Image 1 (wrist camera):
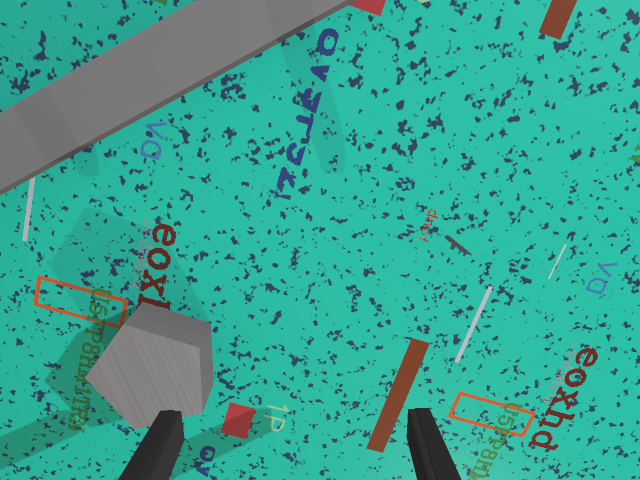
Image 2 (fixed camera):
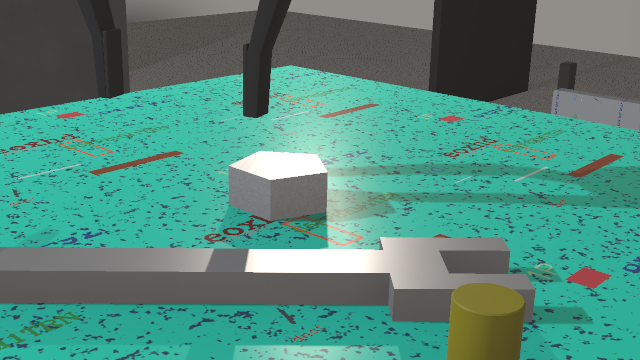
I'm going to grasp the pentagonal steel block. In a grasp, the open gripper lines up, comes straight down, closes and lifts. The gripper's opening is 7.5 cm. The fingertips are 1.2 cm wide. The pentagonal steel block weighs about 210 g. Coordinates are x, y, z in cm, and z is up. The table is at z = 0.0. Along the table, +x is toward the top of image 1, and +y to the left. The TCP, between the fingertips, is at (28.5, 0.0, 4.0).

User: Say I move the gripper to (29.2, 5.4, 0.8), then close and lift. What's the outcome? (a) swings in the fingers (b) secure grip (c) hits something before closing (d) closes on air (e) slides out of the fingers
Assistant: b

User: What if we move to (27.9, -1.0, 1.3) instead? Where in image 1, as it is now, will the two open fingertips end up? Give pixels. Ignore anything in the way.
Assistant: (229, 390) and (418, 389)

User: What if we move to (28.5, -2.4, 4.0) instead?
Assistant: (253, 425) and (477, 423)

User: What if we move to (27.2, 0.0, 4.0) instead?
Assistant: (186, 455) and (404, 453)

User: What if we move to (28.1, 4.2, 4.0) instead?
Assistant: (59, 434) and (281, 432)
